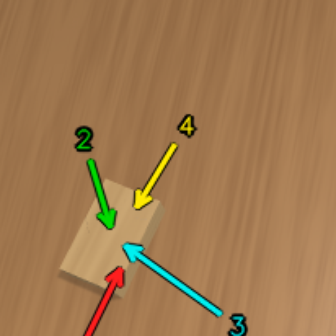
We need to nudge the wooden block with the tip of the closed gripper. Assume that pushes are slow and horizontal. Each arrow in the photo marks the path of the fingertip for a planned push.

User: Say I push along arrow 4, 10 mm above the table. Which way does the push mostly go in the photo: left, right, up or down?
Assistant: down

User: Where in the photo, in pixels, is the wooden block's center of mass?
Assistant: (114, 238)

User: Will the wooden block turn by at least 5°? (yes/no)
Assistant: no
